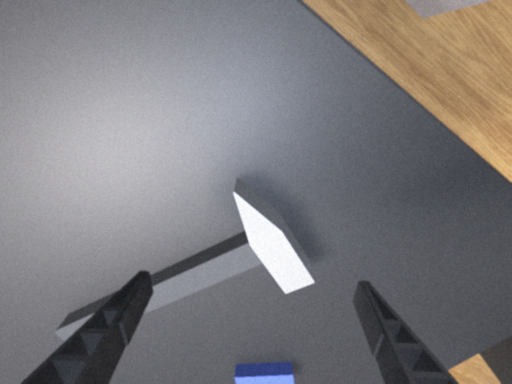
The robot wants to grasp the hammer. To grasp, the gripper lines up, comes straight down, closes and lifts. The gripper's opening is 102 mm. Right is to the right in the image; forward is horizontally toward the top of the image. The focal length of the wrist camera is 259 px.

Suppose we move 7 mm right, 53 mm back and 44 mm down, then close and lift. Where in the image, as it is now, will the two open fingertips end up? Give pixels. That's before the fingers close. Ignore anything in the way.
[196, 289] and [333, 295]

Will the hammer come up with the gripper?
No

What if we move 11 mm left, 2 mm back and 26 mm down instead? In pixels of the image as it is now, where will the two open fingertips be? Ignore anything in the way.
[150, 250] and [322, 258]
